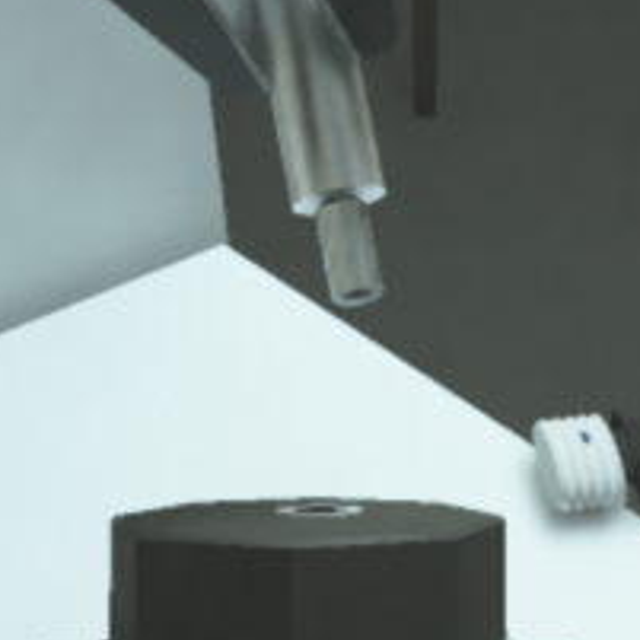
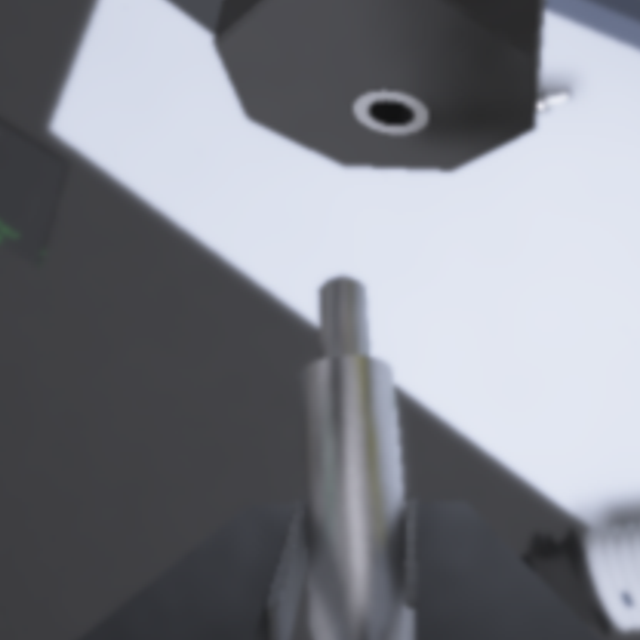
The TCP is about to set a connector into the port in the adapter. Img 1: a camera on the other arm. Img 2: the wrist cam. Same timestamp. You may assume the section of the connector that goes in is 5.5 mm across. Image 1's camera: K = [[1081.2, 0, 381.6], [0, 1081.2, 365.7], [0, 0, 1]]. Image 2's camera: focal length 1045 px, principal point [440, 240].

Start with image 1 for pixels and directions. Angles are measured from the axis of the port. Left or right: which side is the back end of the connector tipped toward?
Left
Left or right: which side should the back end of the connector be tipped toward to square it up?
Right
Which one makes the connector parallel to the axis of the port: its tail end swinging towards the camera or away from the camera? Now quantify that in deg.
4° towards
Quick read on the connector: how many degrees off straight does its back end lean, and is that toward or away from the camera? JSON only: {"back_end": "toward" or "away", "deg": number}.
{"back_end": "away", "deg": 4}
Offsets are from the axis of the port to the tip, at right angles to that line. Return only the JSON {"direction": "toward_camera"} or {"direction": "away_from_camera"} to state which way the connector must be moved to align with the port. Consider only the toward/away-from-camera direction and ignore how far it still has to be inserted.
{"direction": "toward_camera"}
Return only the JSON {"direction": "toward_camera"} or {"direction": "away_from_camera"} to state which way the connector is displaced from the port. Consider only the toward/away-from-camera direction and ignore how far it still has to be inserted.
{"direction": "away_from_camera"}
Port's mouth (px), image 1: [320, 510]
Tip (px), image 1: [359, 301]
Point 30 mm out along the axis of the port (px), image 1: [320, 221]
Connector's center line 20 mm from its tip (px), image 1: [322, 118]
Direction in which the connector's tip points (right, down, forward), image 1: [0.20, 0.98, -0.08]
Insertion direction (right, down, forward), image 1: [0.00, 1.00, -0.03]
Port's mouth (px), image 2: [391, 112]
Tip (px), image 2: [341, 283]
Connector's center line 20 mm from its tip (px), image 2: [351, 453]
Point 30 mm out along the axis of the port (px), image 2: [356, 345]
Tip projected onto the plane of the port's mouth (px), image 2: [367, 123]
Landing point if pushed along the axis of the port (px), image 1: [358, 509]
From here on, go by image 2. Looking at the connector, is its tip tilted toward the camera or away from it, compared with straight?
away
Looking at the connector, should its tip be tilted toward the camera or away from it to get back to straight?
toward
